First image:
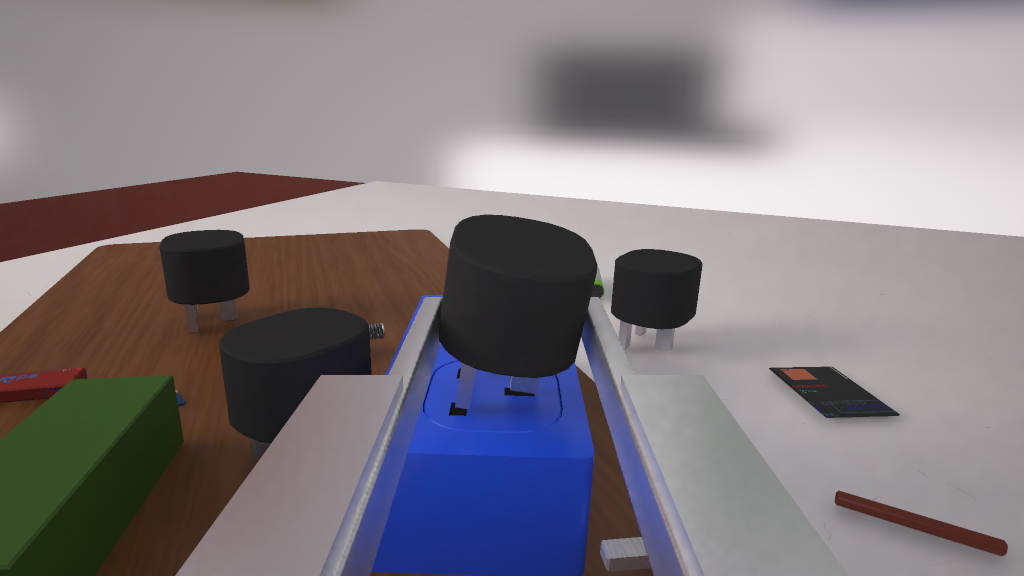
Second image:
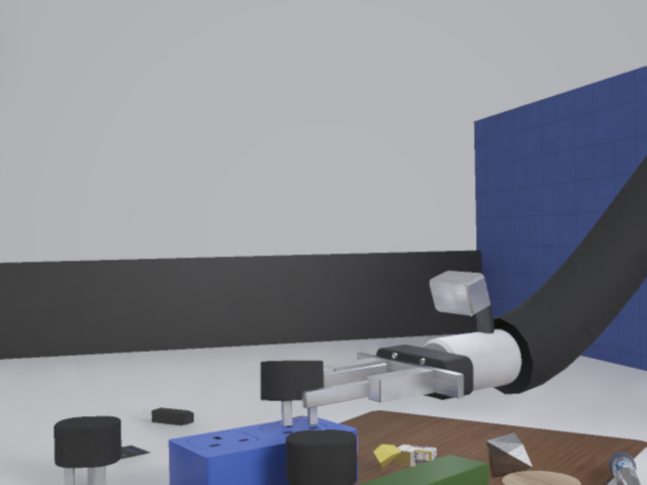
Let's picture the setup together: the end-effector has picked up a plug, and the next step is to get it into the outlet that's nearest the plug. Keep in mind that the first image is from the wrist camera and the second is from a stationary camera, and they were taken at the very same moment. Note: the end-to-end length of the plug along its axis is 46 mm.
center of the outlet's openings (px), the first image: [494, 391]
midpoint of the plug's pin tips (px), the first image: [498, 385]
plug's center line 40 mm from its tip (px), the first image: [521, 261]
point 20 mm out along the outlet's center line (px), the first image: [495, 328]
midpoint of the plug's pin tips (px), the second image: [292, 424]
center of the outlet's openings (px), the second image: [293, 427]
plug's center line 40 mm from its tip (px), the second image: [292, 368]
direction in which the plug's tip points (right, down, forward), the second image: [0.02, 0.99, -0.16]
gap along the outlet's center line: 1.8 mm
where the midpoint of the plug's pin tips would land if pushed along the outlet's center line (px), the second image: [292, 427]
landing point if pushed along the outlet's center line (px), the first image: [497, 391]

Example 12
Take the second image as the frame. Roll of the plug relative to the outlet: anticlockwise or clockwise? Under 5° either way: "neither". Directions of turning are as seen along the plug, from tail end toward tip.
neither

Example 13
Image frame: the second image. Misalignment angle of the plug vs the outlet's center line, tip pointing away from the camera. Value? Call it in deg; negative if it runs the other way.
-10

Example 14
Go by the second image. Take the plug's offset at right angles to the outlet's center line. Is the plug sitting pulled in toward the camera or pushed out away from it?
Pushed out away from the camera, 1.0 mm.

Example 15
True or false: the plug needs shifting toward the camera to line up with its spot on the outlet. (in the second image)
True

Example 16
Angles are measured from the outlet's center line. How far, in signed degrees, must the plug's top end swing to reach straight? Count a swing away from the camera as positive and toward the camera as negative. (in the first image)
+6°
